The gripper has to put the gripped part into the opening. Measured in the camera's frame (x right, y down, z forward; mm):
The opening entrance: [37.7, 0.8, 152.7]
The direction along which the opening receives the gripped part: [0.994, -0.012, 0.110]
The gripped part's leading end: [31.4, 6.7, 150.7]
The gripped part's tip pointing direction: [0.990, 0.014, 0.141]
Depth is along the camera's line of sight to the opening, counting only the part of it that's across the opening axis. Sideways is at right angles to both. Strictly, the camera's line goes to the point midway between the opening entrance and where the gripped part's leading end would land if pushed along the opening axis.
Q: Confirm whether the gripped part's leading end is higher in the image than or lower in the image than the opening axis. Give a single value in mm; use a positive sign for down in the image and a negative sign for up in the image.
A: 5.9
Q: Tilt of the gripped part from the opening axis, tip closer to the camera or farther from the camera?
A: farther
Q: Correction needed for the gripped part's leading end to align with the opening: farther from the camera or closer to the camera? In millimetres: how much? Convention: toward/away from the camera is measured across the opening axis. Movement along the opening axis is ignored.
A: farther, 1.1 mm
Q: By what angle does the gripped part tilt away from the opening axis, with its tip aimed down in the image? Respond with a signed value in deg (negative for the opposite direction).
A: 1
